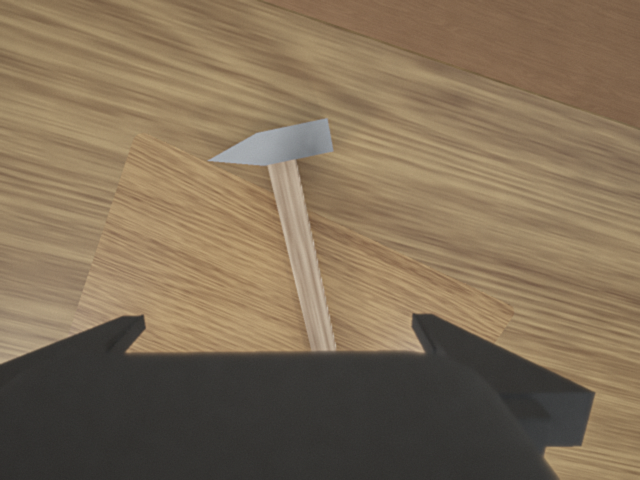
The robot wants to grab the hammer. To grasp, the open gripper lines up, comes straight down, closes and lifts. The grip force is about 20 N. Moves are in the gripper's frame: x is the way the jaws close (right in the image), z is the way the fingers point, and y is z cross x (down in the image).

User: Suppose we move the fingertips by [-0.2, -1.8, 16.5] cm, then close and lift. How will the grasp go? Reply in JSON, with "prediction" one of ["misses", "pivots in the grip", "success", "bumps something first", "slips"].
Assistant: {"prediction": "success"}
